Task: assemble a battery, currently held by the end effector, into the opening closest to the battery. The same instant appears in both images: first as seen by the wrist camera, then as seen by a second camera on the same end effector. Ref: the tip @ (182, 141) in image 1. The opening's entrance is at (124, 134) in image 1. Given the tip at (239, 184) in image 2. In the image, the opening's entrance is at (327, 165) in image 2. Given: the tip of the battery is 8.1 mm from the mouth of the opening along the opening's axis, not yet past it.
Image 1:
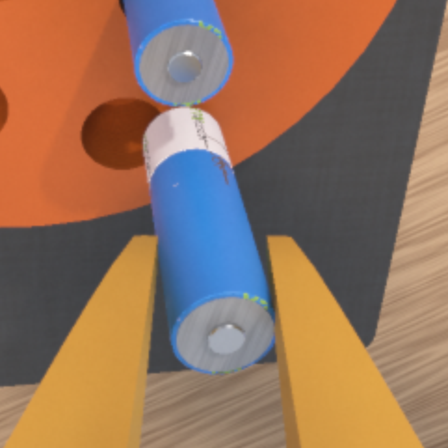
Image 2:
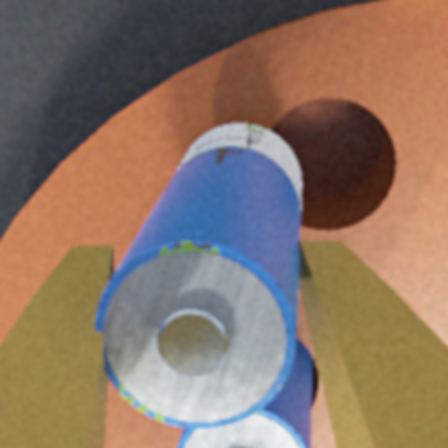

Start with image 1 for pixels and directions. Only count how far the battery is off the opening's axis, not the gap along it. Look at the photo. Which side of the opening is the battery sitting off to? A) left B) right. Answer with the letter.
B
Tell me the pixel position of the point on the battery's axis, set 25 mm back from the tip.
(194, 197)
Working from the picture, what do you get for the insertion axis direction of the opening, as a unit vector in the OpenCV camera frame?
[-0.15, -0.51, 0.85]
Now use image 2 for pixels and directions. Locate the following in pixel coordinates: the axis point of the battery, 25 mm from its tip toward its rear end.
(228, 223)
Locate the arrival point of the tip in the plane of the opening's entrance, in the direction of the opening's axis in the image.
(243, 176)
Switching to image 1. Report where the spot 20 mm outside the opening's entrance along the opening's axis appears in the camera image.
(130, 179)
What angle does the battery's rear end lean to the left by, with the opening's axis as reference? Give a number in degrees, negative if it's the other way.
0
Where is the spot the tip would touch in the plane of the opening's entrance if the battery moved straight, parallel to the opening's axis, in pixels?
(178, 124)
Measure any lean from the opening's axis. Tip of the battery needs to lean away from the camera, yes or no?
No
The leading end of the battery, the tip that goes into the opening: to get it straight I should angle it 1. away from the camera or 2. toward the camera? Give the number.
2
